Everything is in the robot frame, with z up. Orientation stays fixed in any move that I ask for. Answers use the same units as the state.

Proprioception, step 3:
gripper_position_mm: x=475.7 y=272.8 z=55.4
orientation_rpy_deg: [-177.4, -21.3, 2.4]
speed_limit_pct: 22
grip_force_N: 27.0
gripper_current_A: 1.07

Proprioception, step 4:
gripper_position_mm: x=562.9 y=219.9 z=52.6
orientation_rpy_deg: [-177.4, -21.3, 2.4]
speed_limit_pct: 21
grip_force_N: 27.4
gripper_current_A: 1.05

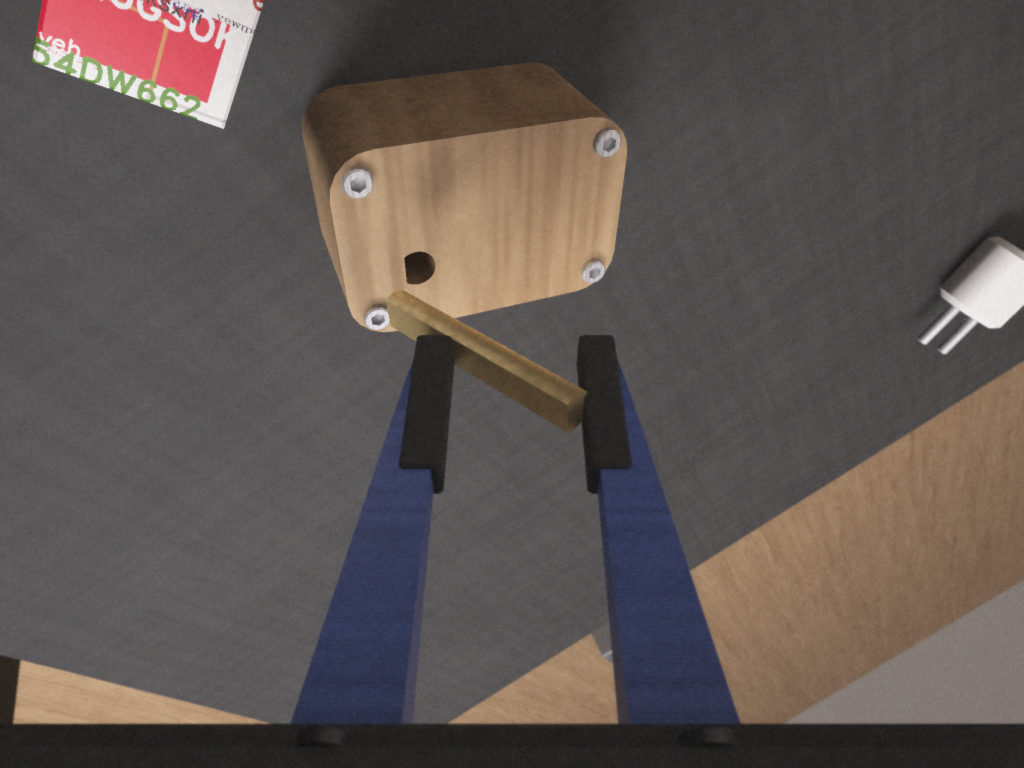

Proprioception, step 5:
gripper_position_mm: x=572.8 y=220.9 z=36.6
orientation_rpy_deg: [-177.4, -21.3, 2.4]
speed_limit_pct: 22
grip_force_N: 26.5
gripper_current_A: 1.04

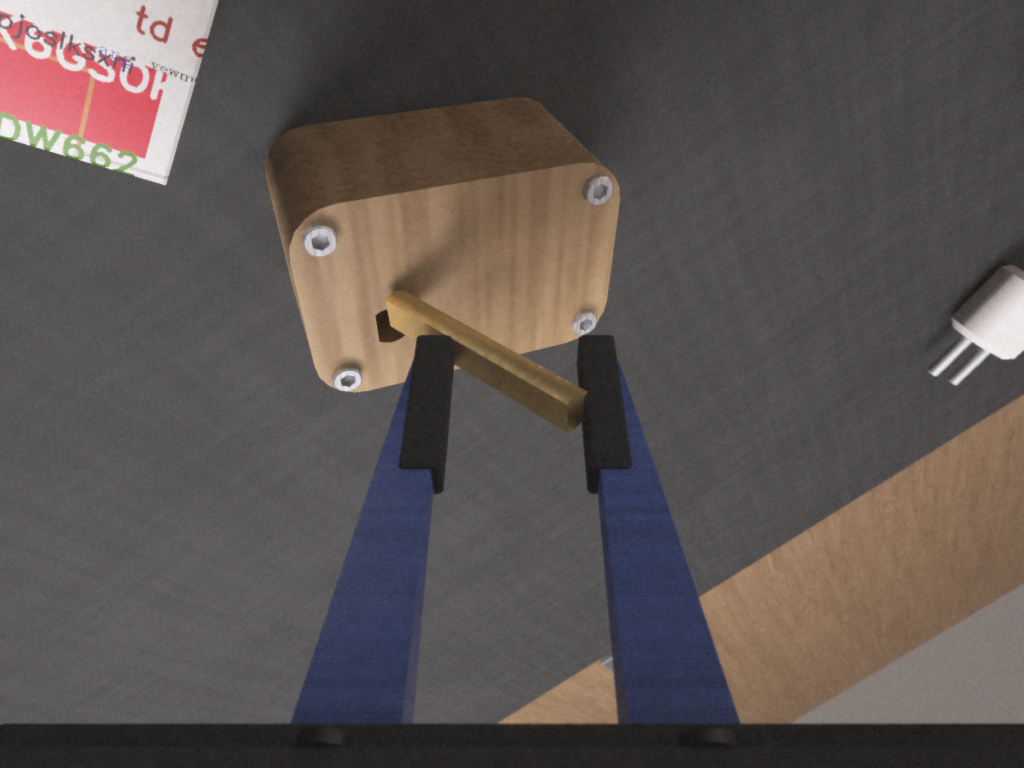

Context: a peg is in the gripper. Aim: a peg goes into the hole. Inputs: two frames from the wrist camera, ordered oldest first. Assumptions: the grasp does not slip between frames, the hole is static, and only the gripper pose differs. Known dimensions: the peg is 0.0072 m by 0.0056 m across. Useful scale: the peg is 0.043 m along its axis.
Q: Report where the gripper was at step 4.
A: x=562.9 y=219.9 z=52.6
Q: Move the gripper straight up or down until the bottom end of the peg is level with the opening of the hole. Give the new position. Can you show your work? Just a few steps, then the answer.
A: Now at x=572.8 y=220.9 z=36.6
Move by x=0.0 y=0.0 z=-1.7
x: 572.8 + 0.0 = 572.8
y: 220.9 + 0.0 = 220.9
z: 36.6 - 1.7 = 34.9
=> x=572.8 y=220.9 z=34.9
